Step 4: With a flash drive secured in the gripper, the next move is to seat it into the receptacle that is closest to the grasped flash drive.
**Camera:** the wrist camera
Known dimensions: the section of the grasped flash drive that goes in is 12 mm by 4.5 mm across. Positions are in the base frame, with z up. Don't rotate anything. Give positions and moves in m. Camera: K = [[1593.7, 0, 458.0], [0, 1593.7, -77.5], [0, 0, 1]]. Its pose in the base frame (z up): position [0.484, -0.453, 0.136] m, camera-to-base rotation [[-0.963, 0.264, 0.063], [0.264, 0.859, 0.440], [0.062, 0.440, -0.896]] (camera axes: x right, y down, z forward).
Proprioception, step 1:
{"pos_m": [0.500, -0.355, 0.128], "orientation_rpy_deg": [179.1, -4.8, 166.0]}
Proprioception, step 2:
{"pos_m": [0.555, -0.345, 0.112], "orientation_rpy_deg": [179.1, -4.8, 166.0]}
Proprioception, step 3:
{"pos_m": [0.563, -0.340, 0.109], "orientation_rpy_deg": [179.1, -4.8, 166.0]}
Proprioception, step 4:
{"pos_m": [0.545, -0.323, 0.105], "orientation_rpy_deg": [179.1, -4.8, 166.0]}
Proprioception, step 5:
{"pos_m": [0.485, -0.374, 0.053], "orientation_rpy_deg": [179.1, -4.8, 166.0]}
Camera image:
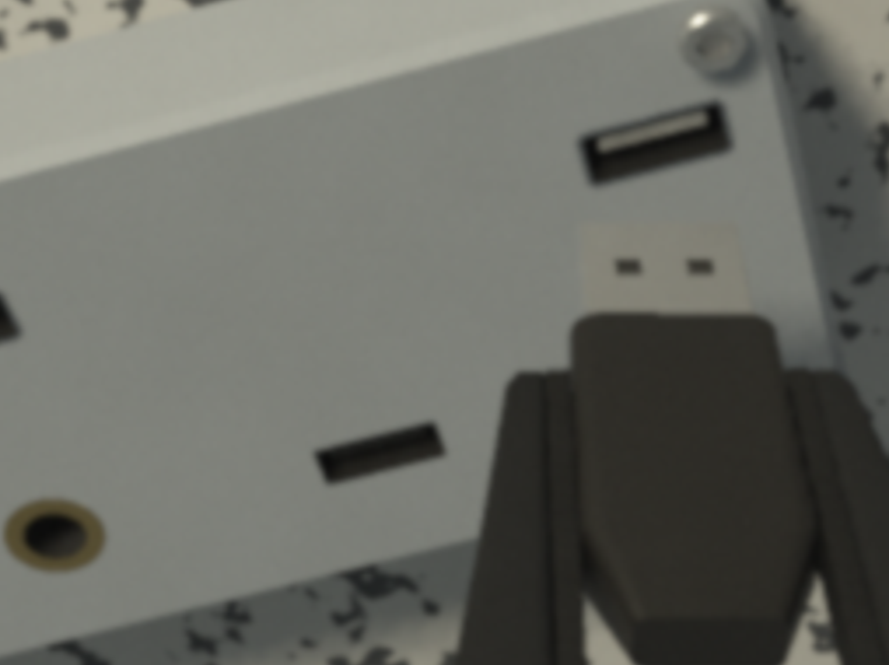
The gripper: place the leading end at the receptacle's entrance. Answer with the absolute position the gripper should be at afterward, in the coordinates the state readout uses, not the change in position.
[0.483, -0.371, 0.036]
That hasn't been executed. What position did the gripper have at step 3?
[0.563, -0.340, 0.109]
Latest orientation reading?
[179.1, -4.8, 166.0]
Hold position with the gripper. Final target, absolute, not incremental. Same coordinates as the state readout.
[0.485, -0.374, 0.053]
